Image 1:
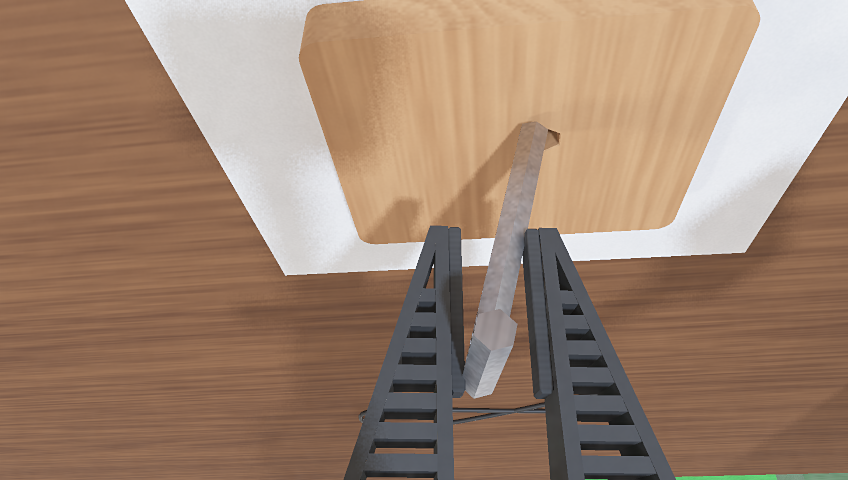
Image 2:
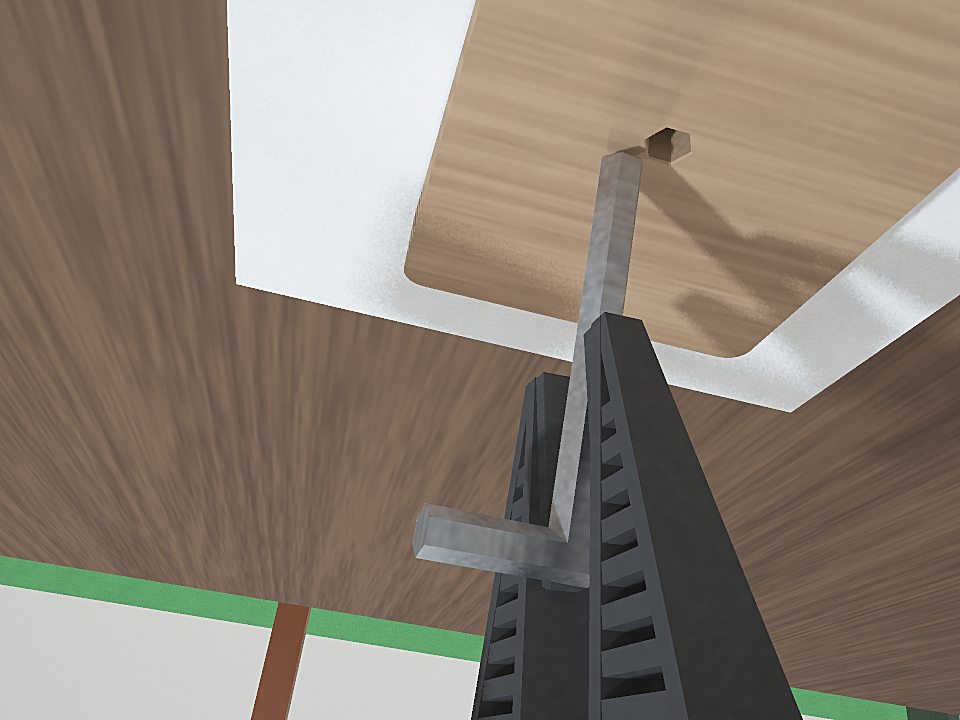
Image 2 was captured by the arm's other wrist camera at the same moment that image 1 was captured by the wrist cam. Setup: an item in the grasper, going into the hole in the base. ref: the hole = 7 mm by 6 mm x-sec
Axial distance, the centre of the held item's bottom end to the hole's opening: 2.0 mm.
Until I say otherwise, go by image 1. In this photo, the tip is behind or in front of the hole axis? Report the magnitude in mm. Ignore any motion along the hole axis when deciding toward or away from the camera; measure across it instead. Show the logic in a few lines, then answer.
Image 1: tip at (533, 130), hole at (545, 140)
Image 2: tip at (622, 161), hole at (668, 146)
Let g be the gap along the axis, d the offset away from image 1's camera, and s the offset to the right in image 1
s ≈ -2.2 mm
In image 1 it looks -2.6 mm out along the axis: 0.74 g + 0.67 d + 0.01 s = -2.6
In image 2 it looks -6.5 mm across the axis (right is positive): 0.96 d + 0.27 s = -6.5
Solving: g = 2.1 mm, d = -6.2 mm
Final answer: 6.2 mm in front
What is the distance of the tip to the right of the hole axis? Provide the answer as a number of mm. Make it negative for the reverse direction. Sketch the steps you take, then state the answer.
Tip at (533, 130), hole at (545, 140)
Gap along the axis ≈ 2.0 mm
Pushed straight in, it lands at (533, 123)
Its miss has a component of 10.2 px to the left
Scale that way ≈ 4.63 px/mm
Offset = 10.2 / 4.63 = 2.2 mm
Final answer: -2.2
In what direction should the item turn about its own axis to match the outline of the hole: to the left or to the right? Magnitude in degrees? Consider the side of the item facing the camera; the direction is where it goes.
8° left
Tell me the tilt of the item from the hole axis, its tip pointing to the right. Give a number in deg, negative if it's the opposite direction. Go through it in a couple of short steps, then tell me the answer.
Tip at (533, 130)
50 mm back along its center line: (487, 341)
If it were straight, that would be at (564, 346)
The difference has a component of 75.6 px to the left
At about 5.91 px/mm, that's 75.6 / 5.91 = 12.8 mm
Its tail end leans asin(12.8 / 50) = 15° that way, so its tip points to the right
Final answer: 15
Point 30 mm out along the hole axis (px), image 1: (563, 252)
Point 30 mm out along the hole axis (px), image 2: (667, 323)
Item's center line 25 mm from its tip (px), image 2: (599, 325)
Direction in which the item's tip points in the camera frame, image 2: [0.17, -0.95, 0.25]
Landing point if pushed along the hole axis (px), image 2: (622, 151)
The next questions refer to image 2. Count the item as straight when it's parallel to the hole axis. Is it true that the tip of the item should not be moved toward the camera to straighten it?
Yes
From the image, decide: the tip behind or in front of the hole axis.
Behind
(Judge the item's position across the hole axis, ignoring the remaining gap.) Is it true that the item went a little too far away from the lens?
Yes
